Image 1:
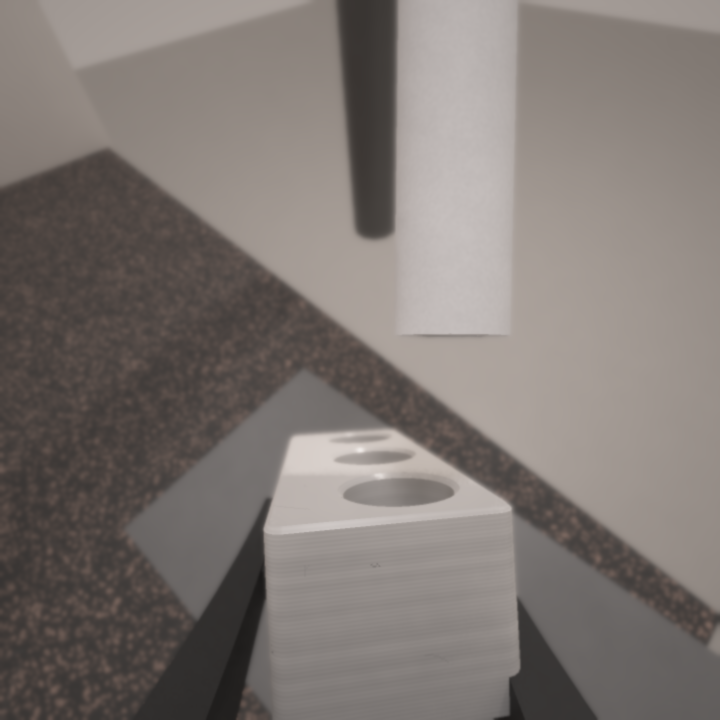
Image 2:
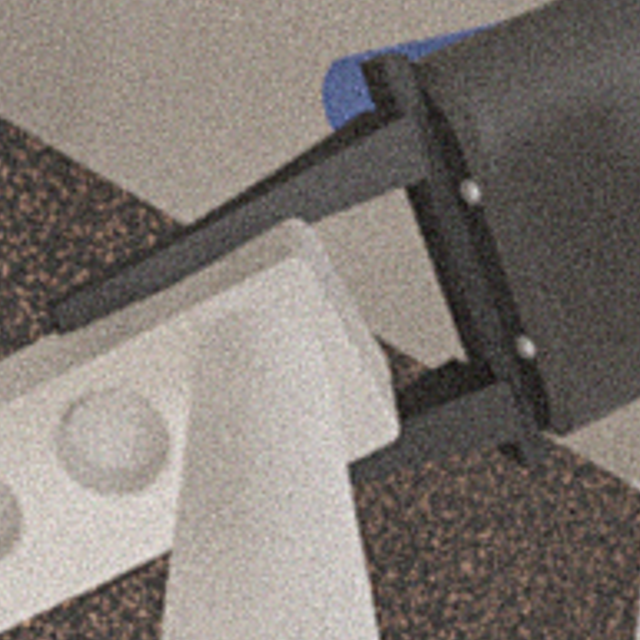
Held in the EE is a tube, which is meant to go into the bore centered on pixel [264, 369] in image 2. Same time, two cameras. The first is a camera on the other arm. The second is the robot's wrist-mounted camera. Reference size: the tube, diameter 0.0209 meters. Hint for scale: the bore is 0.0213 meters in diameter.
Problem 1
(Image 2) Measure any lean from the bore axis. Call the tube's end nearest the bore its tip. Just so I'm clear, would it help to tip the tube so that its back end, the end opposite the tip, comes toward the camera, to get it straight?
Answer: No
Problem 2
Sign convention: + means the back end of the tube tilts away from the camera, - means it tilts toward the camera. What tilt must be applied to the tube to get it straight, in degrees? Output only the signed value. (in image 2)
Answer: +4
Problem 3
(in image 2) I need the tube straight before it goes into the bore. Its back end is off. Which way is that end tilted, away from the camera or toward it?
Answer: Toward the camera.
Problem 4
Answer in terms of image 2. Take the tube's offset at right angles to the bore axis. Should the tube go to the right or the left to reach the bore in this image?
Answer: The right
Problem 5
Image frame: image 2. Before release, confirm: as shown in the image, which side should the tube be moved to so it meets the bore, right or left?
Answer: Right
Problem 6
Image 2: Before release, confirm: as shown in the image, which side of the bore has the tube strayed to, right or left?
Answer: Left
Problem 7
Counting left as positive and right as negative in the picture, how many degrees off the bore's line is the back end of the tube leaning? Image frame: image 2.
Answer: -2°
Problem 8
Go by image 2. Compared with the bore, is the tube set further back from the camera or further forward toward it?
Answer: Further forward
